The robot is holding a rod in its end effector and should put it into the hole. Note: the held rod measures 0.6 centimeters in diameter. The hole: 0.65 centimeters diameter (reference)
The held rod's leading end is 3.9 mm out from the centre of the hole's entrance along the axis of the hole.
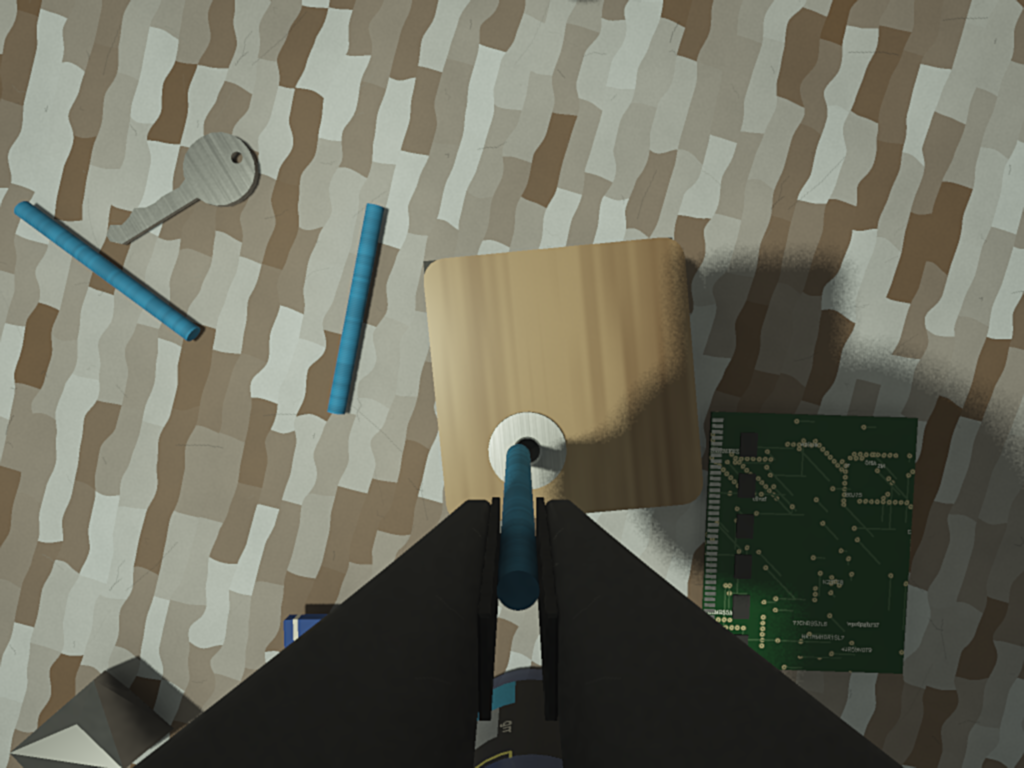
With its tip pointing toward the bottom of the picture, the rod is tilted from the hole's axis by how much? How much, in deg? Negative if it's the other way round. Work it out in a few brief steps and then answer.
Tip at (518, 455)
50 mm back along its center line: (518, 532)
If it were straight, that would be at (514, 507)
The difference has a component of 25.6 px toward the bottom of the picture
At about 5.72 px/mm, that's 25.6 / 5.72 = 4.5 mm
Its rear end leans asin(4.5 / 50) = 5° that way, so its tip points toward the top of the picture
=> -5
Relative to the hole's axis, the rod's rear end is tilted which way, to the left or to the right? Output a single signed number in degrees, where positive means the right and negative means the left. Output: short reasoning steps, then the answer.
Tip at (518, 455)
50 mm back along its center line: (518, 532)
If it were straight, that would be at (514, 507)
The difference has a component of 3.3 px to the right
At about 5.79 px/mm, that's 3.3 / 5.79 = 0.6 mm
Its rear end leans asin(0.6 / 50) = 1° that way, so its tip points to the left
=> 1
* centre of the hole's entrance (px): (527, 451)
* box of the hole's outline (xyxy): [514, 438, 540, 463]
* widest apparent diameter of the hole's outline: 25 px
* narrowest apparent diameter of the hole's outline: 25 px
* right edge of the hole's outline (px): (540, 451)
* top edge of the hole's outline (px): (527, 438)
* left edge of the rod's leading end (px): (506, 455)
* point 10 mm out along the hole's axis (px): (527, 458)
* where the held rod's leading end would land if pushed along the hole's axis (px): (518, 453)
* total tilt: 5°
